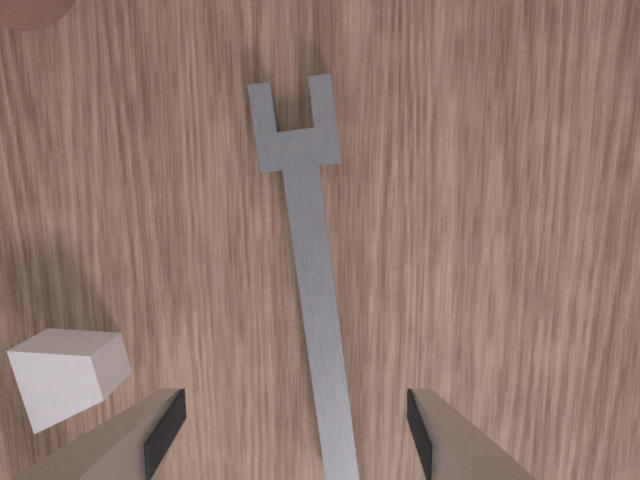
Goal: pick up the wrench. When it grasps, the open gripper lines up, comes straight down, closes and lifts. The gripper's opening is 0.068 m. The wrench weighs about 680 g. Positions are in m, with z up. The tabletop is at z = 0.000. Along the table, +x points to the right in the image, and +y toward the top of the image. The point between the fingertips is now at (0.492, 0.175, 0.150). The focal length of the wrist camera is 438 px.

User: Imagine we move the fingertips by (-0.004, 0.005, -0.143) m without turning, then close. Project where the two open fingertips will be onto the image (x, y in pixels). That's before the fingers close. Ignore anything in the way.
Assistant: (252, 278) and (360, 277)

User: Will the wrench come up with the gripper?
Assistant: Yes.
